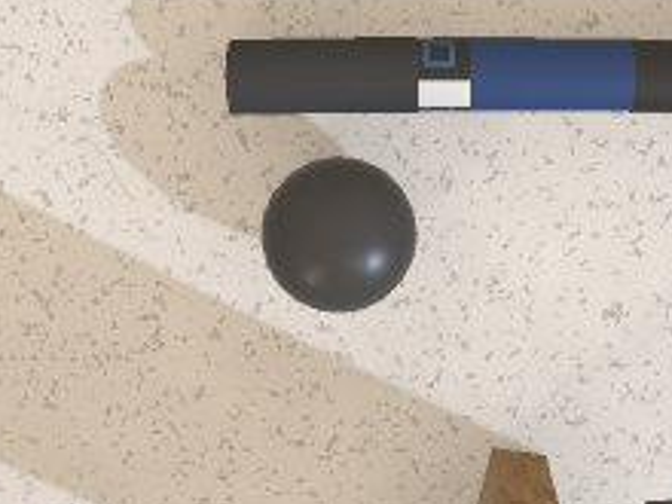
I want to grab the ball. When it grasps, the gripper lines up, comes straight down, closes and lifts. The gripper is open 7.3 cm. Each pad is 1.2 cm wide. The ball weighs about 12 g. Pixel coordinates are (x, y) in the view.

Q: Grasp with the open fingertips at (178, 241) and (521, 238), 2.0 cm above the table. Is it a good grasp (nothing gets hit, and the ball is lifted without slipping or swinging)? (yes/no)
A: yes
